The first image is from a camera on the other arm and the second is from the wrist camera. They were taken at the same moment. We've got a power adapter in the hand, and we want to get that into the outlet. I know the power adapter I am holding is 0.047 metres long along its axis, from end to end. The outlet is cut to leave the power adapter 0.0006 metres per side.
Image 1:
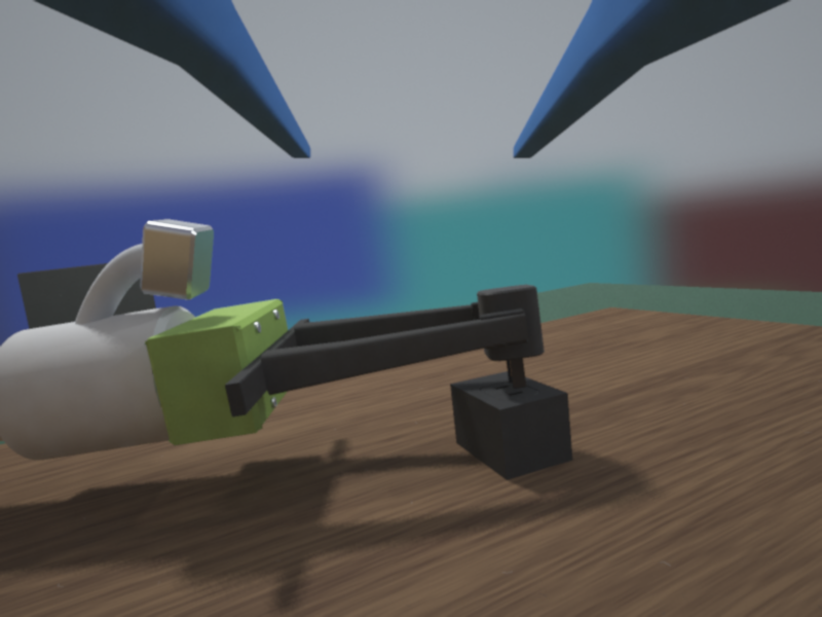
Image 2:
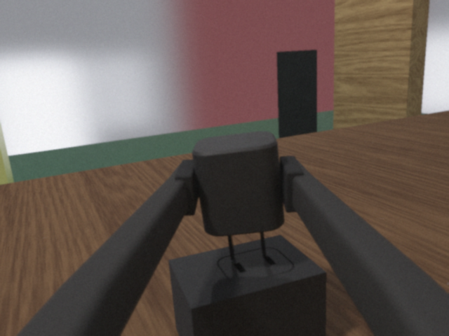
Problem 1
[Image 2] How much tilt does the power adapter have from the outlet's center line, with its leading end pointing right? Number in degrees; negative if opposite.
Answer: +4
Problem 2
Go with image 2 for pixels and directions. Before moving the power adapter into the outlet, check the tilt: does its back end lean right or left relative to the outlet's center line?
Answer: left
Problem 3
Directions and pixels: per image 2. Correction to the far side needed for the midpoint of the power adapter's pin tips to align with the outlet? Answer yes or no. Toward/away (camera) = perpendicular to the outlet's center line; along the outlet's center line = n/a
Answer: no
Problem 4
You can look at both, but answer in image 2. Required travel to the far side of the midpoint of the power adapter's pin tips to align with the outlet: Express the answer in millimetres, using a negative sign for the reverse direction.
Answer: -4.8
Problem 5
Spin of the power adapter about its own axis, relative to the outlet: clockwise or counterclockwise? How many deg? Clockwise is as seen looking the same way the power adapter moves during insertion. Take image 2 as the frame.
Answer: 21° clockwise
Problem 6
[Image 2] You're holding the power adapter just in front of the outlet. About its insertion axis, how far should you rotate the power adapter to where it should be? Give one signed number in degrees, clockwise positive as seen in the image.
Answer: -21°
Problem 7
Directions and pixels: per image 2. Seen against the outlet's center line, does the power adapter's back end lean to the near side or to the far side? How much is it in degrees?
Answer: 2° to the near side
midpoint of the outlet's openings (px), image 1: (508, 390)
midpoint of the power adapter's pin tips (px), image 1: (517, 384)
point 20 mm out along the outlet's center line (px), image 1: (504, 350)
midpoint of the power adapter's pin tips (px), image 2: (248, 254)
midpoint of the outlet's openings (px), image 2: (254, 263)
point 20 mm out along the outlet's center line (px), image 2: (252, 216)
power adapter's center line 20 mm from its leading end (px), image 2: (242, 209)
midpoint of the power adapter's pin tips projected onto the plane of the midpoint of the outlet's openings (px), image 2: (248, 258)
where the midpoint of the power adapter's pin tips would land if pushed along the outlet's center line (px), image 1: (517, 388)
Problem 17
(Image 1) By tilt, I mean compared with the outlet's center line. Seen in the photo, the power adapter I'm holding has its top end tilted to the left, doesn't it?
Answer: Yes
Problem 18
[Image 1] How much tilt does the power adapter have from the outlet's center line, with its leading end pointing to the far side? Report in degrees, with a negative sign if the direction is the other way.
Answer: -3
